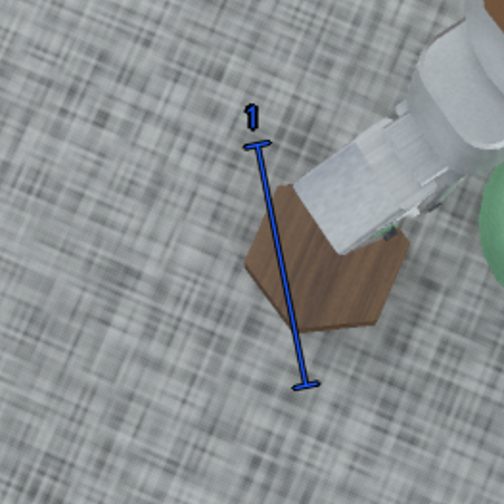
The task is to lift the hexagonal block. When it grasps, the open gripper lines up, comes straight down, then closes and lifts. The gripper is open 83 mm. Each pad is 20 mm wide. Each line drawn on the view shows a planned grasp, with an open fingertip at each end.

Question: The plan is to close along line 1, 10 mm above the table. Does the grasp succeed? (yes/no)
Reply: yes
